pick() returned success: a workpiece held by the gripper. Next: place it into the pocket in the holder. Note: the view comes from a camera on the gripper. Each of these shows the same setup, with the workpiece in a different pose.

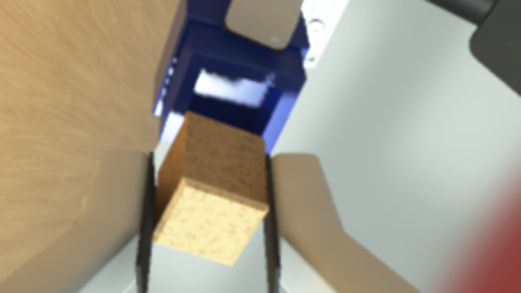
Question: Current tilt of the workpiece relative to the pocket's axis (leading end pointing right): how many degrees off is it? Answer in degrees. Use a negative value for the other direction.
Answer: 1

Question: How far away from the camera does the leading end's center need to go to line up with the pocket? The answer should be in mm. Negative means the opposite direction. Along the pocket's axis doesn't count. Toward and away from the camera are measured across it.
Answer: -2

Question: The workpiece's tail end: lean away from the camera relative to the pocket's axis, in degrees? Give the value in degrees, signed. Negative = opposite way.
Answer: -4

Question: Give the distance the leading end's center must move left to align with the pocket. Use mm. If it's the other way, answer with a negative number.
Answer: -4

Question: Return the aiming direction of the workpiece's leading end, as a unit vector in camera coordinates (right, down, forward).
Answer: [0.00, -0.59, 0.81]

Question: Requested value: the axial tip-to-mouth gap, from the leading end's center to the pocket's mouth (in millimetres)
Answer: 10 mm

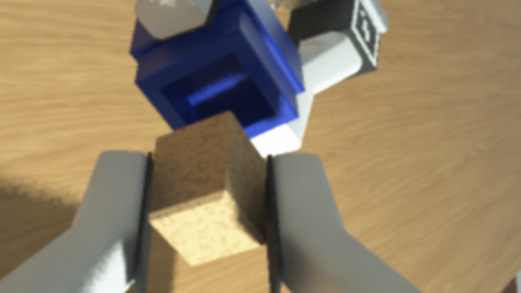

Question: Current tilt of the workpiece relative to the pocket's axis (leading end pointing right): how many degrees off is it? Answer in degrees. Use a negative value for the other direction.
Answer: 2

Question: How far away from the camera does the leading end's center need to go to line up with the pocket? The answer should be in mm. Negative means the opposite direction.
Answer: -5

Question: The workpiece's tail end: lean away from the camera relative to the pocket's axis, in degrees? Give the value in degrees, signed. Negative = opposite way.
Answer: 6

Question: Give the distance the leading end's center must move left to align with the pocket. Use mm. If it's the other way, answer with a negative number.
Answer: -1

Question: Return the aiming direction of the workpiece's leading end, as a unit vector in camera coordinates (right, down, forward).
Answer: [0.06, -0.70, 0.72]

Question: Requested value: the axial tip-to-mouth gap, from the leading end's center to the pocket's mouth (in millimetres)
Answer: 8 mm

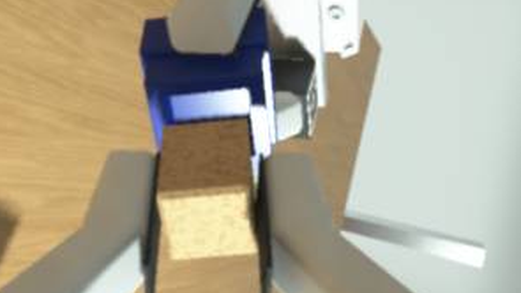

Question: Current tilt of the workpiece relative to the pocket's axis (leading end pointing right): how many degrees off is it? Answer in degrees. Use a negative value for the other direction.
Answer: 0

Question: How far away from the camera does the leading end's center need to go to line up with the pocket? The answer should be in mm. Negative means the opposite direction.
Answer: 0

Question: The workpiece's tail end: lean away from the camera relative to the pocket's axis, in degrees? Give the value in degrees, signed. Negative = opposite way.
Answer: 0

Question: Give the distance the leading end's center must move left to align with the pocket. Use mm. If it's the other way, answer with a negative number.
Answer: 0

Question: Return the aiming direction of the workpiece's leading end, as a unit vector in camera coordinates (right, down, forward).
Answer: [0.00, -0.58, 0.81]

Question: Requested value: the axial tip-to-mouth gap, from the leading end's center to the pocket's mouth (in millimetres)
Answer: 9 mm

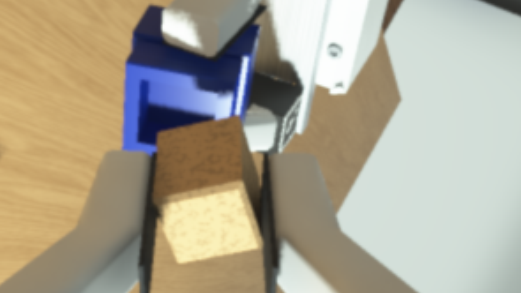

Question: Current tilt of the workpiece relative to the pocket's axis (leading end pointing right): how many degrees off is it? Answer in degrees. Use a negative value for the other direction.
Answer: -10

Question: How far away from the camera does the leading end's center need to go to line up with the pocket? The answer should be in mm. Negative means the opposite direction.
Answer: 7

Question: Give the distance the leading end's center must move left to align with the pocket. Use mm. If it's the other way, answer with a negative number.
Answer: 9

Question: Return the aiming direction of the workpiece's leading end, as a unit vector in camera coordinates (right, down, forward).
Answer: [0.00, -0.59, 0.81]

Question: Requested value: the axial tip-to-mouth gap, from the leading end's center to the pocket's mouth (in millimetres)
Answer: 16 mm

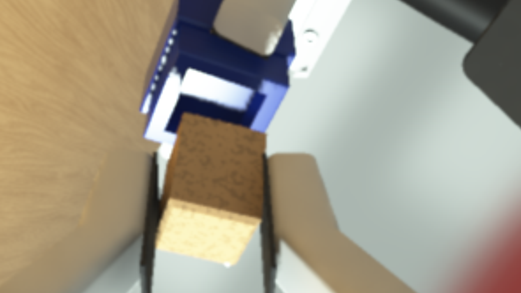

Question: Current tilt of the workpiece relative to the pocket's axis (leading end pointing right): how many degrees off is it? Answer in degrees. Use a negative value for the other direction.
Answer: 4

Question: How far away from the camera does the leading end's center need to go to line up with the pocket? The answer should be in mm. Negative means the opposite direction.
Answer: 2

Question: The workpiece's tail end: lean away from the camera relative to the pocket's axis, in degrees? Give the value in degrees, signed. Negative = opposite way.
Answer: 10

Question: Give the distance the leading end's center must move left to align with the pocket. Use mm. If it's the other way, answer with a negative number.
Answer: 1

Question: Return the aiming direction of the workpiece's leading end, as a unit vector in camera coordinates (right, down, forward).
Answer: [0.09, -0.76, 0.65]

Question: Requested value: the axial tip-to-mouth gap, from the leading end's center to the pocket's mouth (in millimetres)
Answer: 12 mm

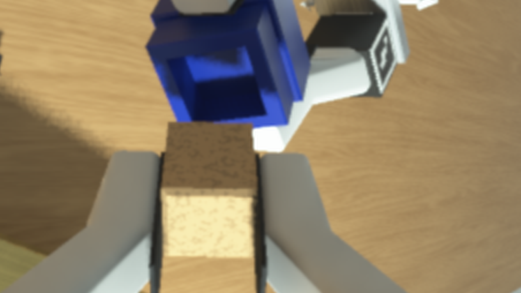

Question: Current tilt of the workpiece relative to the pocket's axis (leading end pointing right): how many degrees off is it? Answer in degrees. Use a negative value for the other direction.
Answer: -11

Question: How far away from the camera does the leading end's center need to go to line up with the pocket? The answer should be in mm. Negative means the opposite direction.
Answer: -5

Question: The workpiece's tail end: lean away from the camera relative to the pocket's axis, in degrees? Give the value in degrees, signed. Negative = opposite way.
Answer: -7

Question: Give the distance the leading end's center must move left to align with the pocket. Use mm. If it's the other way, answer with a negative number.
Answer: 3

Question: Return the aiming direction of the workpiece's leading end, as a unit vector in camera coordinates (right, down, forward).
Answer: [0.00, -0.59, 0.81]

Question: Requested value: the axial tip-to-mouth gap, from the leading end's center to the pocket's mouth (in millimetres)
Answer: 14 mm
